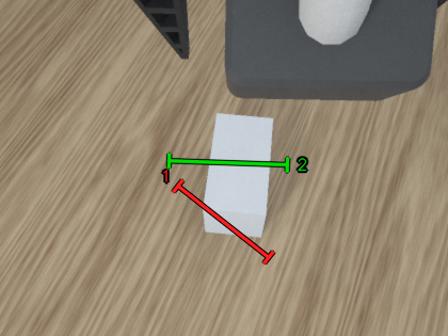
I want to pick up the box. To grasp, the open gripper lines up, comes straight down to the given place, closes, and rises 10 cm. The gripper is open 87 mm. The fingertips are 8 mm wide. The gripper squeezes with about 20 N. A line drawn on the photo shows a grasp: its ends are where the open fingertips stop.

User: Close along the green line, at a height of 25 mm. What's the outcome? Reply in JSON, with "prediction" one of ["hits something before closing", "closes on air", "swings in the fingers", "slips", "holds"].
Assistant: {"prediction": "holds"}
